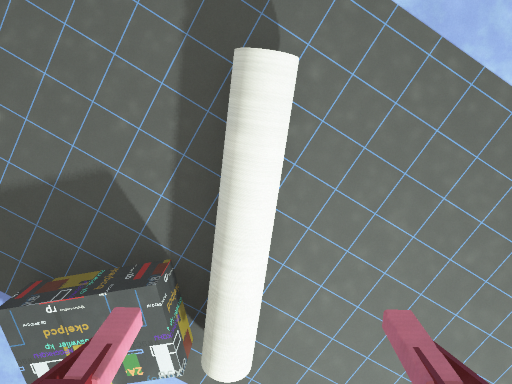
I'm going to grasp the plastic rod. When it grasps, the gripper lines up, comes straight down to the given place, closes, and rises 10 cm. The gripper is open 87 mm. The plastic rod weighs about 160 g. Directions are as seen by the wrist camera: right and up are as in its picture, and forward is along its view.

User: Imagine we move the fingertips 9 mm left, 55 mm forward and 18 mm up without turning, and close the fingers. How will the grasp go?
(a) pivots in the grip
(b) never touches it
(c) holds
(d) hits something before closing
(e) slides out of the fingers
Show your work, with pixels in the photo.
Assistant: Open fingertips: (160, 243) and (324, 244)
Their height above the table: 42 mm
Way in: clear.
Between the pads: nothing. They close 8 mm short of it.
Answer: b

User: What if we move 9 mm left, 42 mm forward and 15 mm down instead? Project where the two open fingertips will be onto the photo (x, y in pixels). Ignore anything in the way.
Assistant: (153, 315) and (331, 317)

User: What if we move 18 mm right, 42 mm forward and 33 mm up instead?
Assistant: (207, 216) and (385, 217)
